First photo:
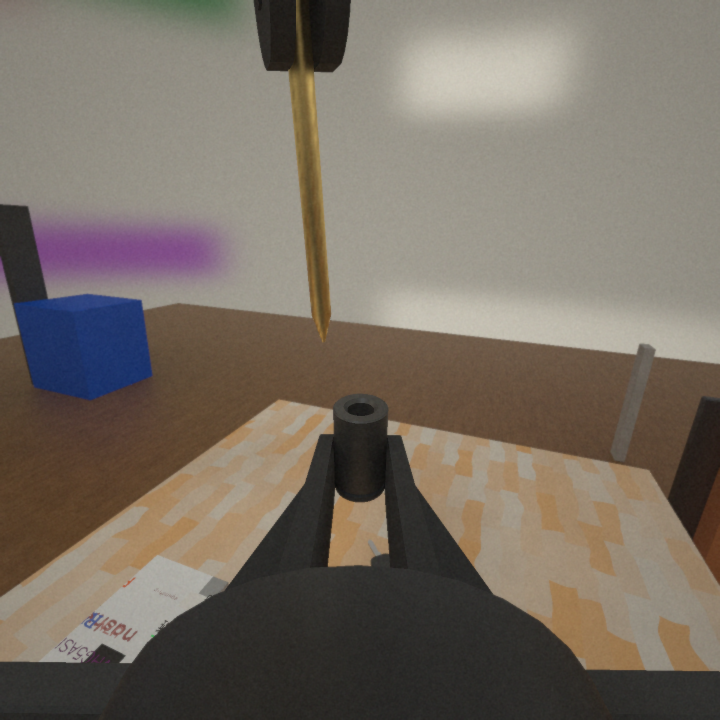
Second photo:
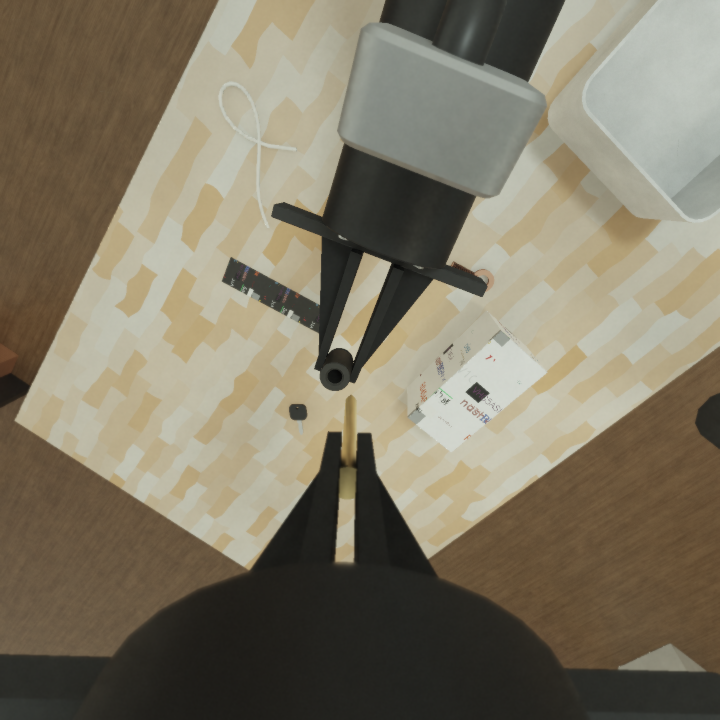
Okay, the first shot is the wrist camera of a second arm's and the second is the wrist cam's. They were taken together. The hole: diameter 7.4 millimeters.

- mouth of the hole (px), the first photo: [360, 406]
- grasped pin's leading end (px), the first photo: [323, 341]
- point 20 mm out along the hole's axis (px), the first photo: [361, 338]
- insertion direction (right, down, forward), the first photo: [-0.01, 0.91, 0.42]
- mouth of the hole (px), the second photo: [334, 377]
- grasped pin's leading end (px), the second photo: [351, 395]
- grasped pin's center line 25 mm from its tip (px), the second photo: [350, 419]
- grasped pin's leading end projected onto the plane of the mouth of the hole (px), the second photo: [353, 379]
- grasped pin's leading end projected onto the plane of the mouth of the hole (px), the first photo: [325, 410]
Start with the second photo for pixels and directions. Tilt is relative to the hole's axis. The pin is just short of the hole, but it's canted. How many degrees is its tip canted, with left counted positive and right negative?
+3°
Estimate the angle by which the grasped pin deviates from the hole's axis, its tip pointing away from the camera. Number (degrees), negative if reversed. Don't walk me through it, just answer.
1
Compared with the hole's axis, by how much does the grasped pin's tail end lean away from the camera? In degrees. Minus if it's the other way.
-1
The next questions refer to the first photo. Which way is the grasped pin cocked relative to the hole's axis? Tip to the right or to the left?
right
